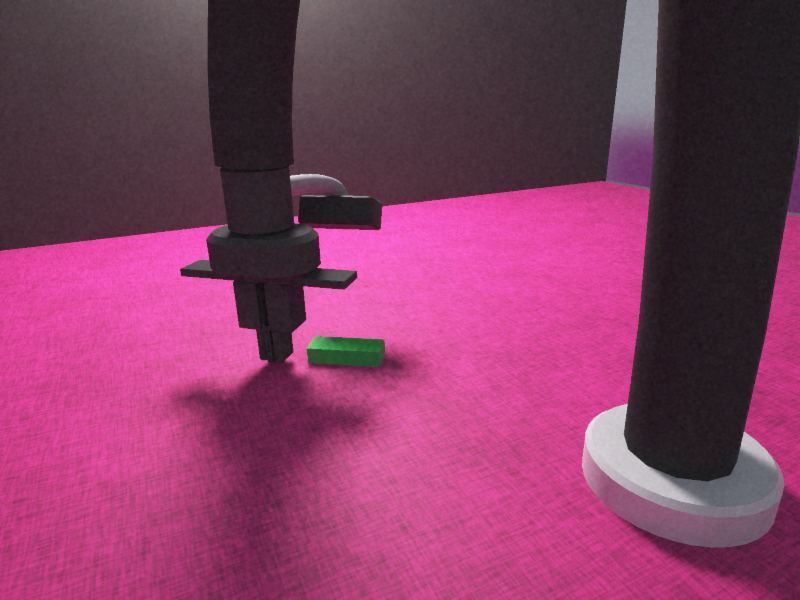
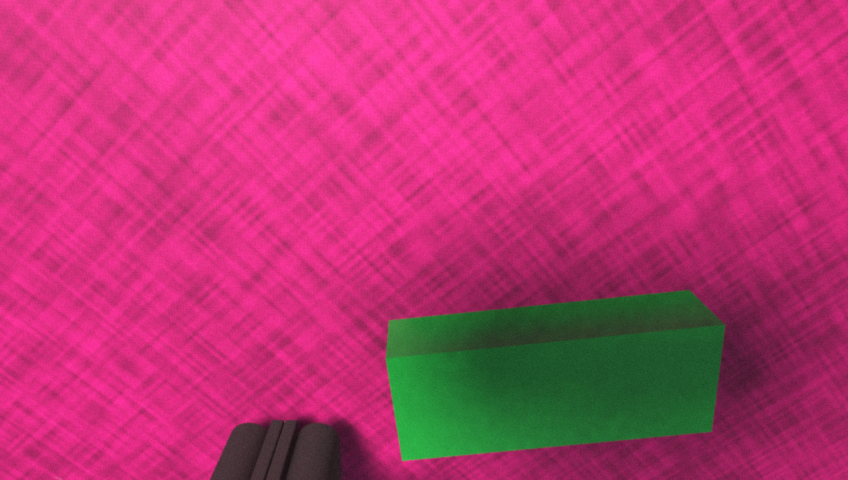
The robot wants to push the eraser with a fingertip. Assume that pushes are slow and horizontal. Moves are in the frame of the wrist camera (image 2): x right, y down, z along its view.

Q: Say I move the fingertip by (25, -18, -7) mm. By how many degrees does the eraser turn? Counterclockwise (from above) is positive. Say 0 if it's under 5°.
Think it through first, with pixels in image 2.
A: The push goes from (289, 459) to (417, 375).
In image 2, it goes mostly right.
The center of mass is at (546, 374).
The push's line passes above the center of mass.
Pushing right, above the center of mass, turns it clockwise.
Answer: -13
